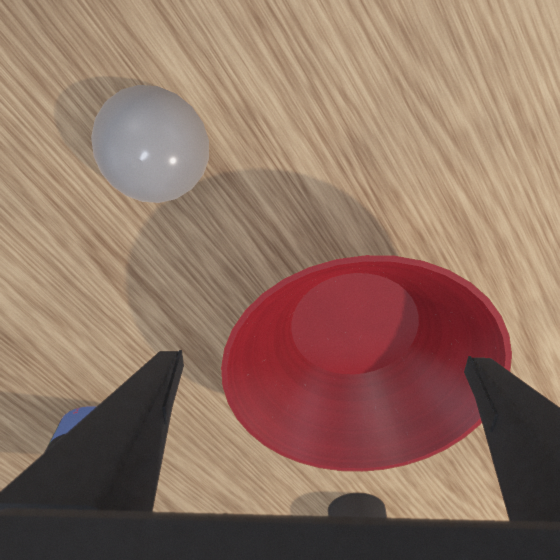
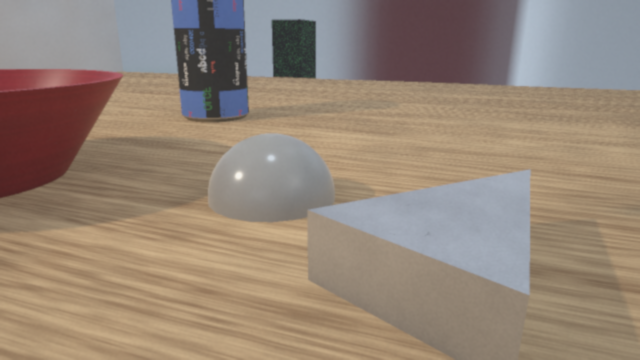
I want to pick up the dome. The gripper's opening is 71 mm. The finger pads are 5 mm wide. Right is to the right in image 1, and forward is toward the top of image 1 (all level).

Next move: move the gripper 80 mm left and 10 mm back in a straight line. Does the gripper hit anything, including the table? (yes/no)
no
